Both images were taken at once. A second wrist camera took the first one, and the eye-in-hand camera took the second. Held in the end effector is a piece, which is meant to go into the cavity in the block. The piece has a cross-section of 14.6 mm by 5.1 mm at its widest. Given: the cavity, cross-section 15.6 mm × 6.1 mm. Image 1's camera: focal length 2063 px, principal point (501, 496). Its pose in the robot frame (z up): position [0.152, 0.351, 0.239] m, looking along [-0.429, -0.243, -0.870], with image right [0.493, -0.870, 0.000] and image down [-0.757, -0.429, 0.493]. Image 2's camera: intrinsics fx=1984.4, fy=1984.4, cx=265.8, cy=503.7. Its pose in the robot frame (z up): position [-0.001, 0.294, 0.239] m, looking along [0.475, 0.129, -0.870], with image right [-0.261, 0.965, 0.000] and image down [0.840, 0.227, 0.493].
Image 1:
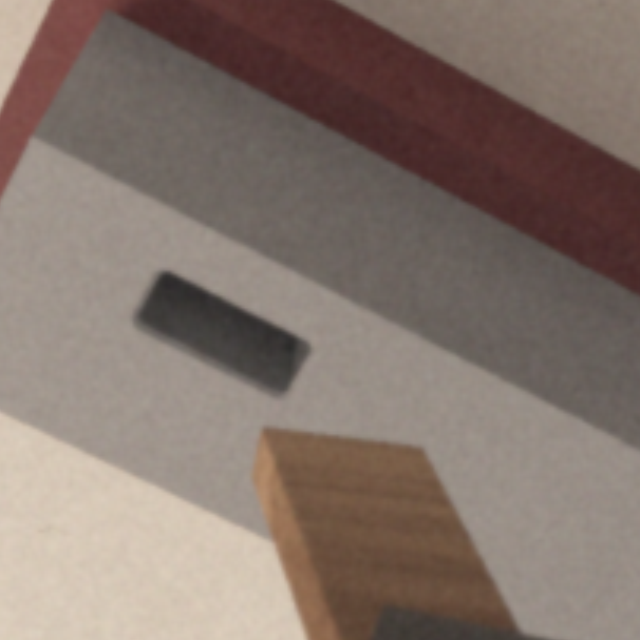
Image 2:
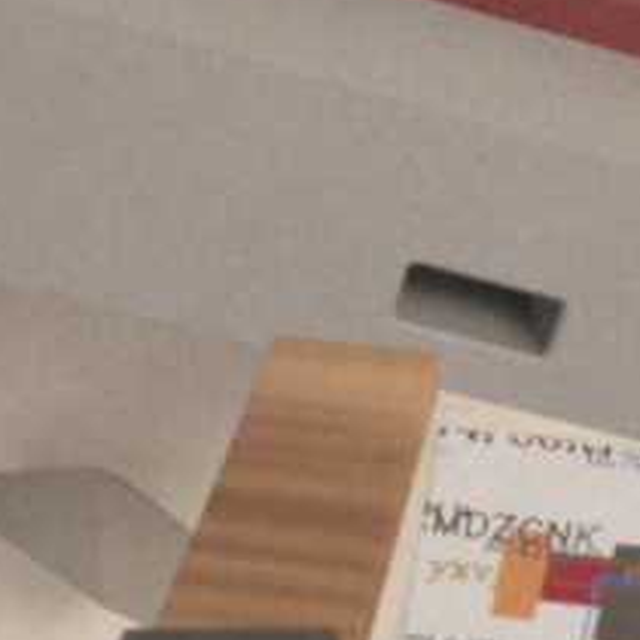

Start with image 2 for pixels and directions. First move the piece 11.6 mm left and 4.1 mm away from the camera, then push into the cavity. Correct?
No. That move goes the wrong way. Tilt the piece's rear end 14 degrees right and 5 degrees toward the camera, pivoting on its leading end. Twist it 16 degrees clockwise, as seen from its rear end. Move the piece 11.6 mm right and 4.1 mm away from the camera. Then slide it straight in.
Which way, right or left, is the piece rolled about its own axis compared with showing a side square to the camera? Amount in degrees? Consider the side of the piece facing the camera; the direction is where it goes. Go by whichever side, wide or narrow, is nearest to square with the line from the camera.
15 degrees left
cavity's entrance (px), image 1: (224, 335)
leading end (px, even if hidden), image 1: (337, 461)
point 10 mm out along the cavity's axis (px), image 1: (211, 382)
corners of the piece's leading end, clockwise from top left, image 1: (264, 429), (417, 448), (407, 492), (255, 473)
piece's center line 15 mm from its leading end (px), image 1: (369, 535)
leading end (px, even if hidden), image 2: (357, 364)
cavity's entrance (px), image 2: (477, 312)
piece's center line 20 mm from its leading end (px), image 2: (311, 497)
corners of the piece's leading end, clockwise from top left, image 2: (280, 335), (435, 352), (433, 393), (281, 376)
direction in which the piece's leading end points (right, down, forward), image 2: [0.22, -0.59, 0.78]
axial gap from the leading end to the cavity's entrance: 15.5 mm
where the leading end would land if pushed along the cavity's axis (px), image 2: (350, 293)
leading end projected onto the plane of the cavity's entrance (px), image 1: (348, 382)
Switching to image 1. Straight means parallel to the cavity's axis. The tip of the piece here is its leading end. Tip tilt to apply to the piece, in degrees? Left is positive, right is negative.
-13°
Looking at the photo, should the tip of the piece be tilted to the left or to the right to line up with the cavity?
To the right.
